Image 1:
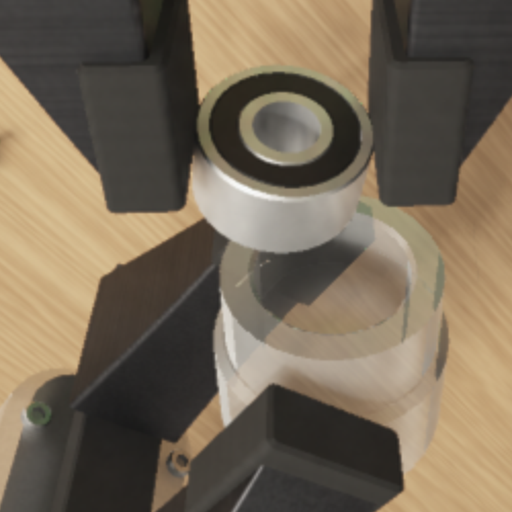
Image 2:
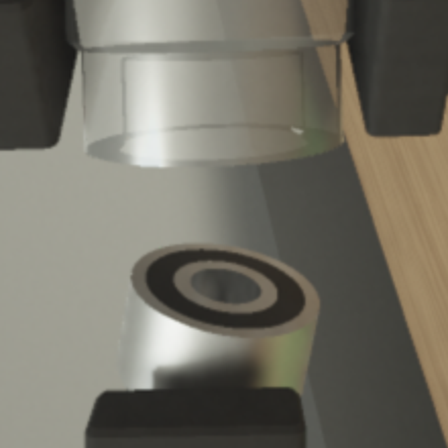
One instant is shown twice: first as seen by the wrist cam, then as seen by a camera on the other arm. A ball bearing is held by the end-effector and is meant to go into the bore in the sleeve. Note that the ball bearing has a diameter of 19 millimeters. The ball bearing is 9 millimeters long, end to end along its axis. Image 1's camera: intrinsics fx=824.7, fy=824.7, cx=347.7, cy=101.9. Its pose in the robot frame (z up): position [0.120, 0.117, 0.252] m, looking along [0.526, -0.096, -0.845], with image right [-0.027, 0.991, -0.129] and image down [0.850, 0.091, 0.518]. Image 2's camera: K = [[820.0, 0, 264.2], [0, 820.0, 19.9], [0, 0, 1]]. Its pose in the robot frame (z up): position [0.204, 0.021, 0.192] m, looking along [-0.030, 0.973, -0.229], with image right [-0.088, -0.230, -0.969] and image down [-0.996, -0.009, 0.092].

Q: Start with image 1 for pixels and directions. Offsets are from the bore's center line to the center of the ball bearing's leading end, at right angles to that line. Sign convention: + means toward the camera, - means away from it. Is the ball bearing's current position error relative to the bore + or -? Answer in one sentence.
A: The error is -.
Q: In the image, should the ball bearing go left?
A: No
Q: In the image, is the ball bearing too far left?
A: Yes
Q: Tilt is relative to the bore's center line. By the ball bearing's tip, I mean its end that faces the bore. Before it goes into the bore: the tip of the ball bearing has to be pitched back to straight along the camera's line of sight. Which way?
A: Toward the lens
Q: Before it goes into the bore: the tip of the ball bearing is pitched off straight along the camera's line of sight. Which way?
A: Away from the lens
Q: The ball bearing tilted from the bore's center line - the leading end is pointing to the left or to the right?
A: Left
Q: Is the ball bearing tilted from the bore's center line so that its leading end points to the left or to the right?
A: Left
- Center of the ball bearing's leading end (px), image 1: x=277, y=180
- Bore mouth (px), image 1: x=332, y=267
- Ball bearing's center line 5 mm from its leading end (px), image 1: x=282, y=152
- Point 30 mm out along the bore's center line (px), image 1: x=335, y=58
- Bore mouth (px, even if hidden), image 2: x=215, y=141
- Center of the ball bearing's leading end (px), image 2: x=225, y=285
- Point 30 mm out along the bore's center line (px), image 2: x=223, y=420
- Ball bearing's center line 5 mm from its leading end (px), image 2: x=217, y=331
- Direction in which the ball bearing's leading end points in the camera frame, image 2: [0.18, -0.97, -0.14]
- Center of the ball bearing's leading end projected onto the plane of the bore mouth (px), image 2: x=222, y=151
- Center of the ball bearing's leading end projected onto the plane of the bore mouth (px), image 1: x=280, y=263
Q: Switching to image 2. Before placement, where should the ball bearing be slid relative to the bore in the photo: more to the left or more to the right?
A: It should be slid more to the left.
